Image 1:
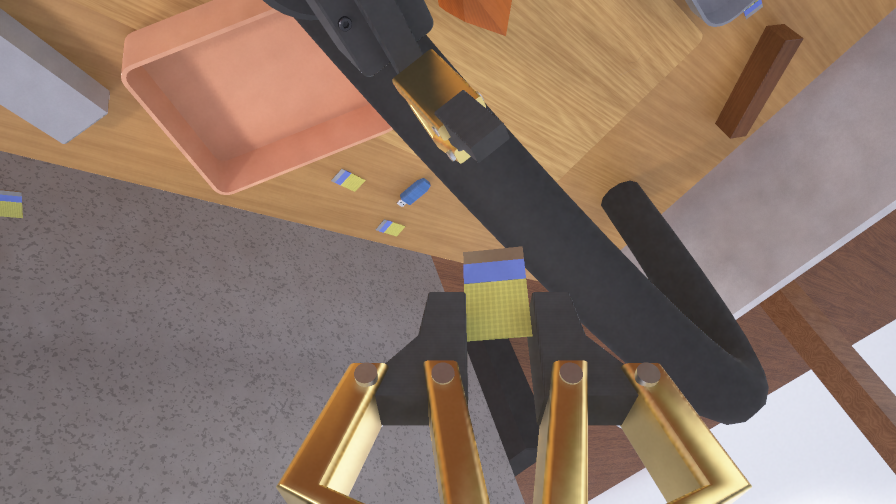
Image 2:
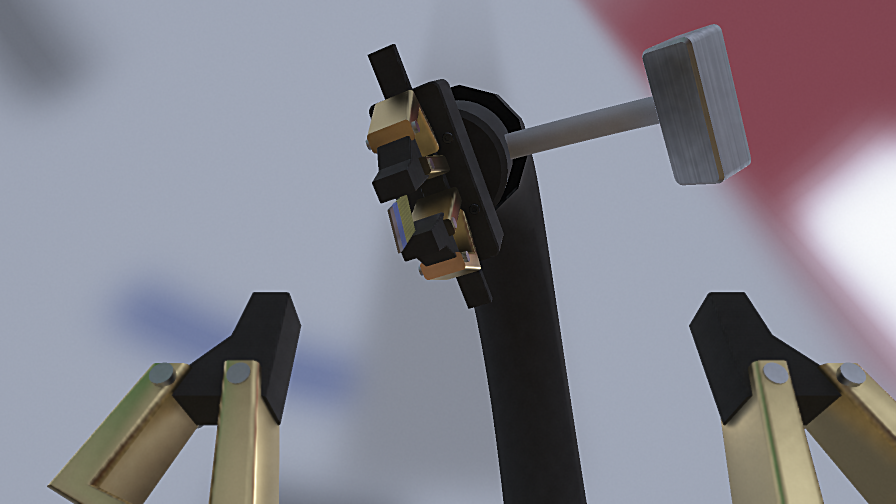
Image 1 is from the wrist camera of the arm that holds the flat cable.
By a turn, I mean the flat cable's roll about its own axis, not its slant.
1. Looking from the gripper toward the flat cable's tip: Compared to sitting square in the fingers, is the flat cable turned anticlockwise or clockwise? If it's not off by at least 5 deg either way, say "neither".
Anticlockwise
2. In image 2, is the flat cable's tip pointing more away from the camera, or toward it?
Toward
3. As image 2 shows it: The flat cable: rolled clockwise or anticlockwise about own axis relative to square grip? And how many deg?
Clockwise, 9 deg
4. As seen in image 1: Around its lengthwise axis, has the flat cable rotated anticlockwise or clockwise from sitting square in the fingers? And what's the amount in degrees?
Anticlockwise, 9 deg
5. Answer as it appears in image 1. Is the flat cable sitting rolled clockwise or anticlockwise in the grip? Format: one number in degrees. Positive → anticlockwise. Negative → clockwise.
9
